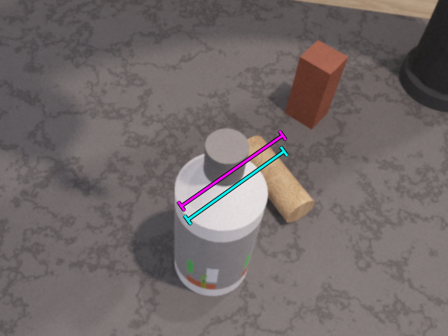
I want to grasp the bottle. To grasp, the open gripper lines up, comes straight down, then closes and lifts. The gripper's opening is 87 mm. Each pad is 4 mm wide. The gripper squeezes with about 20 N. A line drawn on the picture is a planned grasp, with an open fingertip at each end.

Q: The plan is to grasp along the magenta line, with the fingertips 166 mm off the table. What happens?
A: A finger catches its edge, and pushes it aside.
